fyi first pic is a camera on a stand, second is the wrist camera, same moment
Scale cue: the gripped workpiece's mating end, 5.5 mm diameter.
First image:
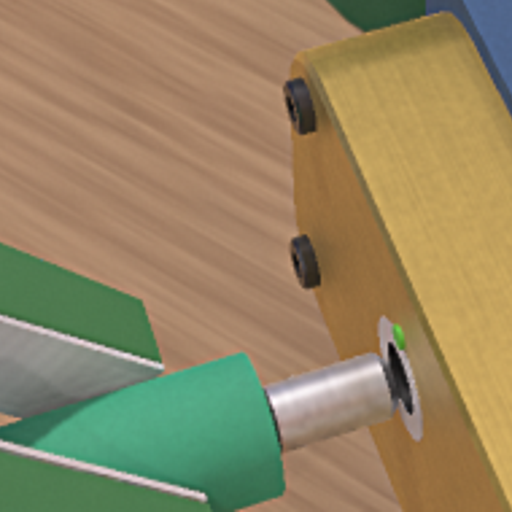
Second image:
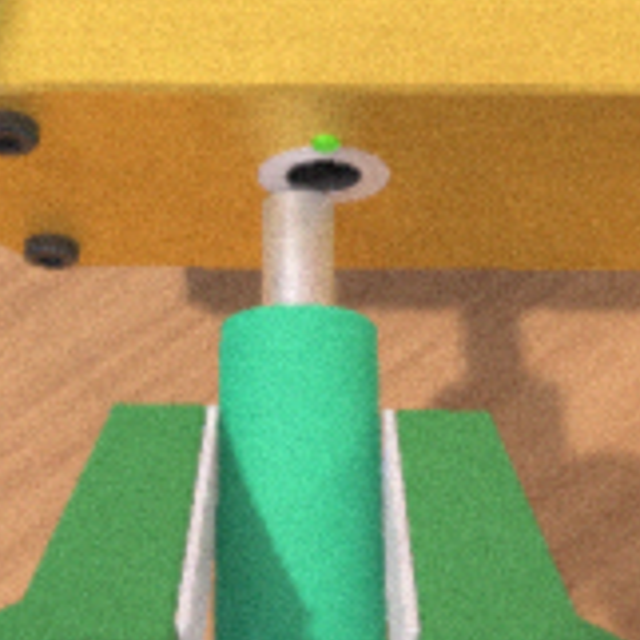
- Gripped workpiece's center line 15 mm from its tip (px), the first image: [214, 438]
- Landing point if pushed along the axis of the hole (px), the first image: [392, 381]
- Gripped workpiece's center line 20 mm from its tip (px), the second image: [299, 454]
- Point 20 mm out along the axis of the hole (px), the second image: [326, 440]
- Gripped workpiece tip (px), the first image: [390, 382]
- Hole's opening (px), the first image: [400, 378]

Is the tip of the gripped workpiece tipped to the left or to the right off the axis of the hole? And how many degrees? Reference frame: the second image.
0°
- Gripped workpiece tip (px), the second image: [298, 195]
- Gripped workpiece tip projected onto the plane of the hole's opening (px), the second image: [298, 193]

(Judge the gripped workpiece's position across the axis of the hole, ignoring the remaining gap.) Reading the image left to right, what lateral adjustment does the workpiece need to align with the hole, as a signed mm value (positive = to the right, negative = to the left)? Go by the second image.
+2.0 mm

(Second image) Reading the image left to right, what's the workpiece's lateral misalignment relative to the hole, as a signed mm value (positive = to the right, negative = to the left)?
-2.0 mm
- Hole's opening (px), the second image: [323, 175]

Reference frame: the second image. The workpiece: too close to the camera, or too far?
Too far

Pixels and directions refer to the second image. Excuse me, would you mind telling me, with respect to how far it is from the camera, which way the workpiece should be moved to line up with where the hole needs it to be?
Nearer the camera
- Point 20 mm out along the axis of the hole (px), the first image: [160, 454]
